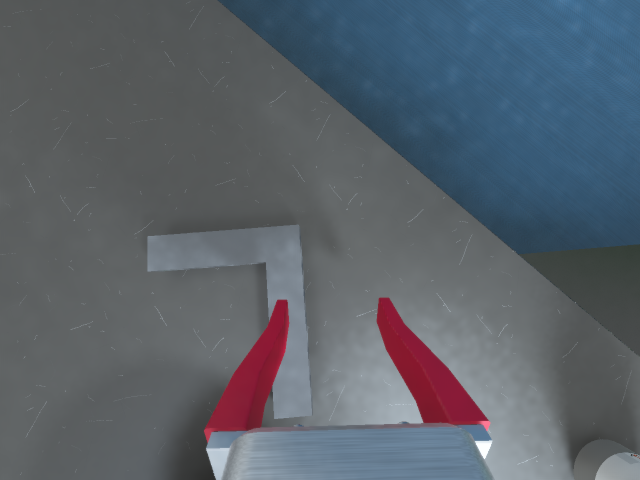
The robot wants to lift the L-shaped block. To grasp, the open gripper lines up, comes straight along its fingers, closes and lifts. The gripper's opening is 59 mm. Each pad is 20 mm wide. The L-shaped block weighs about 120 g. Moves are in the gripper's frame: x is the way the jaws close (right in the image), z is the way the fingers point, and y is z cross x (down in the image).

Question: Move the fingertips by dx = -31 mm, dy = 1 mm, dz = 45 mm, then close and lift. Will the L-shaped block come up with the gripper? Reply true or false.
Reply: true
